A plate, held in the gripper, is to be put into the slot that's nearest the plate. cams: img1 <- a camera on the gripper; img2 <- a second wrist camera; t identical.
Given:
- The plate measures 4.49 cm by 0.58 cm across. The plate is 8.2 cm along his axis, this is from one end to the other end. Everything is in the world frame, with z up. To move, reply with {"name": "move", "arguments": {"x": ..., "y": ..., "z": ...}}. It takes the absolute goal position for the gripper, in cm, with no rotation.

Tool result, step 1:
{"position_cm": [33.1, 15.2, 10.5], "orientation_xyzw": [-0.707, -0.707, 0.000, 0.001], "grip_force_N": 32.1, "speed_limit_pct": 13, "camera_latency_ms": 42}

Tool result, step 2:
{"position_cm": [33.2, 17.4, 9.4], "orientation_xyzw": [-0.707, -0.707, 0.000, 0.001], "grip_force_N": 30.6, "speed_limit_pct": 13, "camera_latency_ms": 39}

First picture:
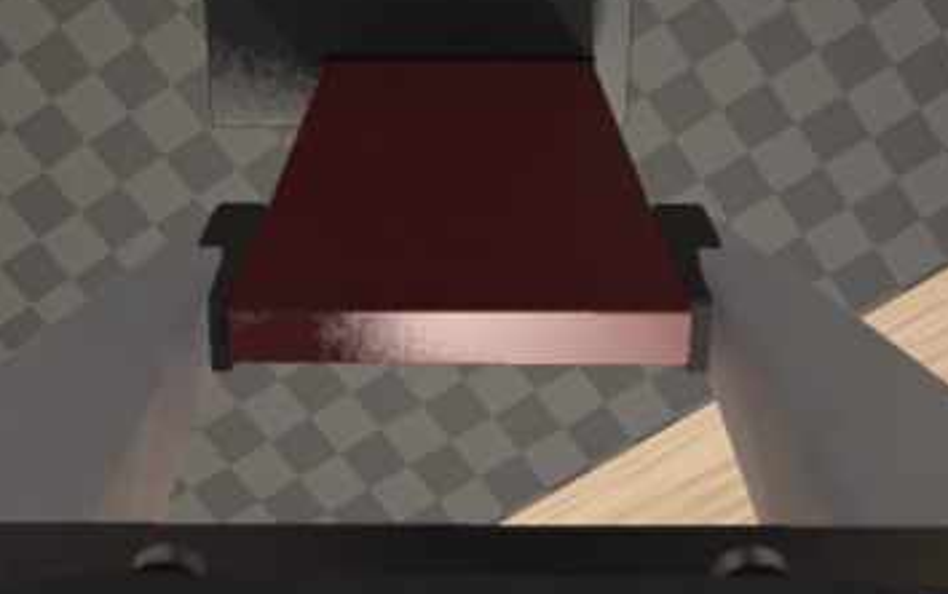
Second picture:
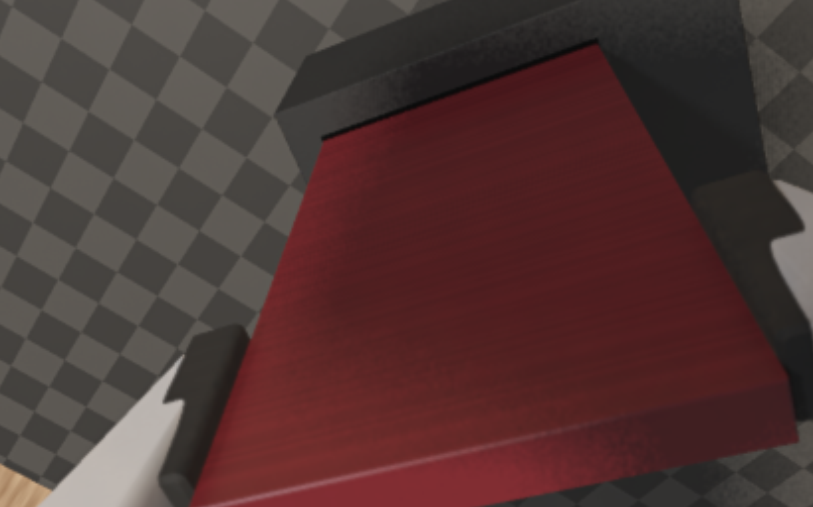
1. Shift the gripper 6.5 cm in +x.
{"name": "move", "arguments": {"x": 39.7, "y": 17.4, "z": 9.4}}

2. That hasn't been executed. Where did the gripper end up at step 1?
[33.1, 15.2, 10.5]
